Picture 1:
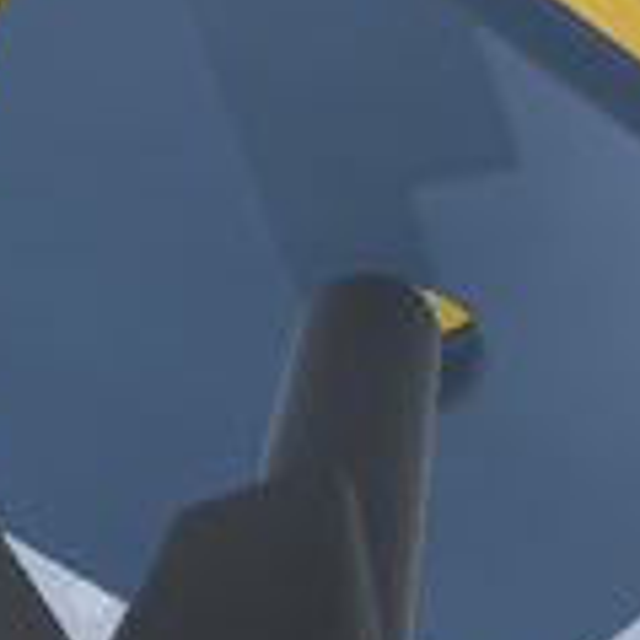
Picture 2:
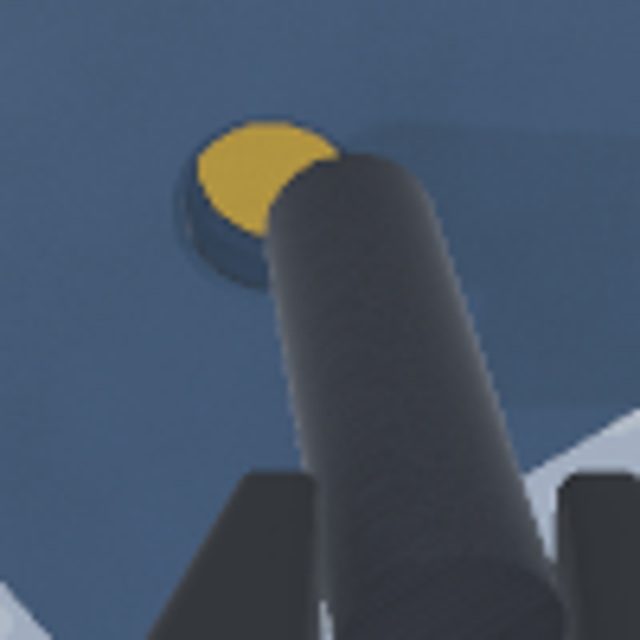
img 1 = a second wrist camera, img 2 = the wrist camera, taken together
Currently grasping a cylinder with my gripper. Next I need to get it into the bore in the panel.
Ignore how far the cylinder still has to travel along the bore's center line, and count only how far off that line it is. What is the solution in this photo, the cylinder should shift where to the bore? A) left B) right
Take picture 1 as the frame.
B
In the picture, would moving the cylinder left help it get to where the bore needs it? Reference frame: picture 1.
No
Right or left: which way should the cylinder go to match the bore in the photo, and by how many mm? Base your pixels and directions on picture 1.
Right, 4.8 mm
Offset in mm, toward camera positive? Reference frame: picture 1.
6.6 mm
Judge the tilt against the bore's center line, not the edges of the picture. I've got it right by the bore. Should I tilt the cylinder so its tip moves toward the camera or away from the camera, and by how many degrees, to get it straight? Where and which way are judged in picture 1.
Tip toward the camera, 9°
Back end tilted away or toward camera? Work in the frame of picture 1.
toward
